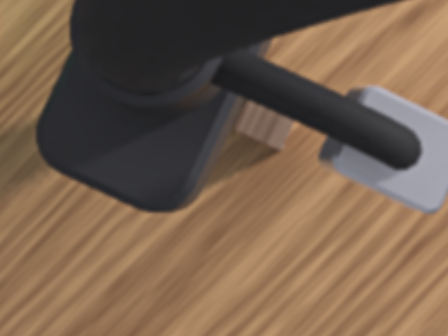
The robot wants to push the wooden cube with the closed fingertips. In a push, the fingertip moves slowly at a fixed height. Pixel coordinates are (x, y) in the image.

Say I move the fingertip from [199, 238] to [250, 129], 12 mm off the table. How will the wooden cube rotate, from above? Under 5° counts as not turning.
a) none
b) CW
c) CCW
b
